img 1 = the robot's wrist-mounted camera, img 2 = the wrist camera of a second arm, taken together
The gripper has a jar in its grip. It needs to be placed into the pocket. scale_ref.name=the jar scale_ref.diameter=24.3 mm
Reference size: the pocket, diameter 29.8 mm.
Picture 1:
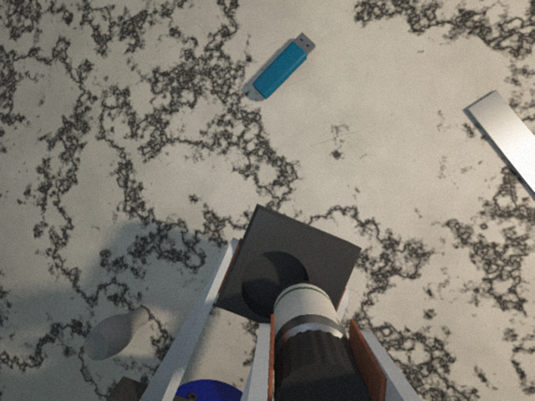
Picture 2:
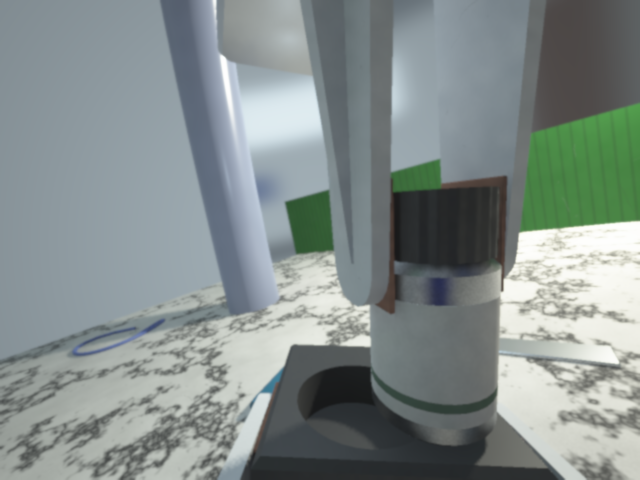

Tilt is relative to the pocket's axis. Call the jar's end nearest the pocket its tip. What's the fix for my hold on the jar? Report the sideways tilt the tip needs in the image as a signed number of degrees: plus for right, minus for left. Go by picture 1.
-5.6°
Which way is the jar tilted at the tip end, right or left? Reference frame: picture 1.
Right
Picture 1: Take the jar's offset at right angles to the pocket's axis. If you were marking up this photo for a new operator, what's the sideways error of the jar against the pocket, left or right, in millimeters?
Right, 8 mm
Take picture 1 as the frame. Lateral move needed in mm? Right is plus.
-8 mm
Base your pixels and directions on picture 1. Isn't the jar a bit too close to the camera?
No
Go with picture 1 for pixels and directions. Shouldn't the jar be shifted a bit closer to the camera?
Yes
